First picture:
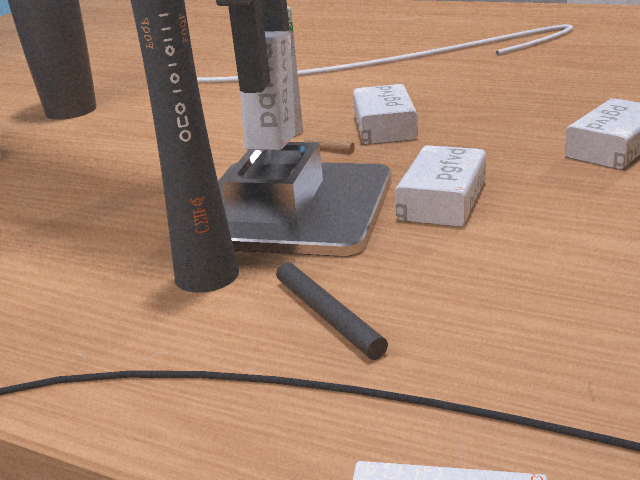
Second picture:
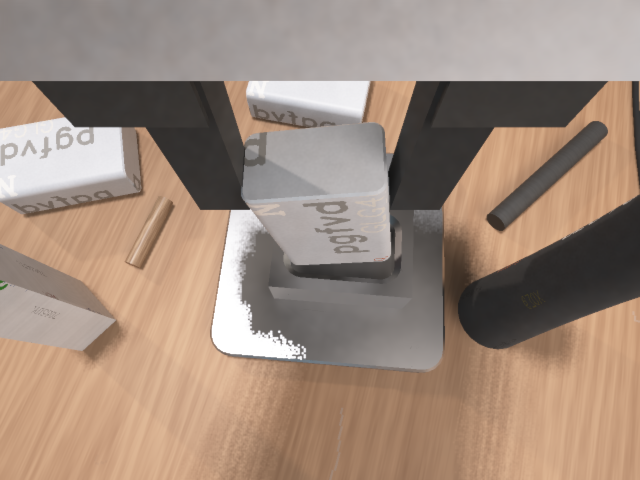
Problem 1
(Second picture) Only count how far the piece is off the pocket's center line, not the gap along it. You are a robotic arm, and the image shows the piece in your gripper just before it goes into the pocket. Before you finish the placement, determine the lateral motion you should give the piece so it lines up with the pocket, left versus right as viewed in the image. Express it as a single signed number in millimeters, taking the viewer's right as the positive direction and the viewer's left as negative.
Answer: +1.6 mm
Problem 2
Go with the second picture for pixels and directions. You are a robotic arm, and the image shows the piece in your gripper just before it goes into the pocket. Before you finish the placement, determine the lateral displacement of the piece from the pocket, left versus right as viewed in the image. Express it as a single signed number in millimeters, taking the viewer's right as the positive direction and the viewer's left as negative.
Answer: -1.6 mm
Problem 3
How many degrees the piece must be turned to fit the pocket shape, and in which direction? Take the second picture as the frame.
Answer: 4.7° clockwise
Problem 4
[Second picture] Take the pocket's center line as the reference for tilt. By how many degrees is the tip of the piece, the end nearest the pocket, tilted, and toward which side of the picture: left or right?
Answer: 9.6° to the right
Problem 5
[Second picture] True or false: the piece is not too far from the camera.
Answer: True
